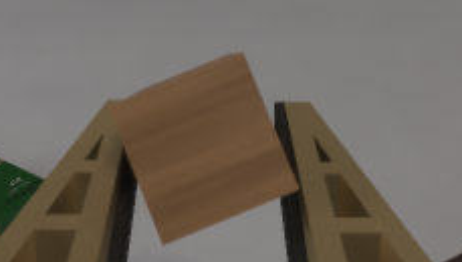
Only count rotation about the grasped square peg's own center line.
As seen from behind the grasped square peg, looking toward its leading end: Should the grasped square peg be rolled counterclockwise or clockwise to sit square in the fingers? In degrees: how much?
clockwise, 23 deg
